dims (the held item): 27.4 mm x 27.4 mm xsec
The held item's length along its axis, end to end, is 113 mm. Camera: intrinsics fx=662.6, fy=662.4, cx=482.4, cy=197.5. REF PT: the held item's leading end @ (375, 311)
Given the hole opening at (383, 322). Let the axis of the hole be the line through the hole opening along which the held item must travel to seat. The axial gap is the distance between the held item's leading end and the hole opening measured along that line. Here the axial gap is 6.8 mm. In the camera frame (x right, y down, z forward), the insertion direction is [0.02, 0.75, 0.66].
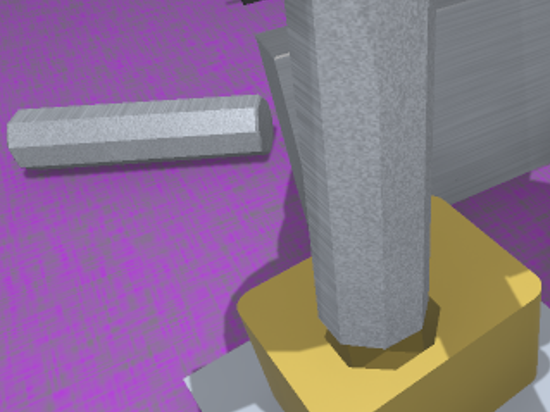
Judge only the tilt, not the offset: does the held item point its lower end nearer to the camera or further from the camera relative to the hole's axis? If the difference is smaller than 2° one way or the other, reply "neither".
nearer

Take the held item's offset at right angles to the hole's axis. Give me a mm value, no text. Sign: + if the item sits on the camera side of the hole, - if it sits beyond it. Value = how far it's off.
1.2

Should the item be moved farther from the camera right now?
Yes

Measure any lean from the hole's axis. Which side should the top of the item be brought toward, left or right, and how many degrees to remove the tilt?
Left, 7°

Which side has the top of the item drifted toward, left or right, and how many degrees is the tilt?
Right, 7°

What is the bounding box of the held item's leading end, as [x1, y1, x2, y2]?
[325, 278, 423, 347]

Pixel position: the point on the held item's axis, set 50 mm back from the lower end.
(368, 152)

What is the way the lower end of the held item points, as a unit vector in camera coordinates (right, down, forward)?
[-0.07, 0.82, 0.57]

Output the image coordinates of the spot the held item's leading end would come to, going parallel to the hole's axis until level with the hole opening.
(378, 327)
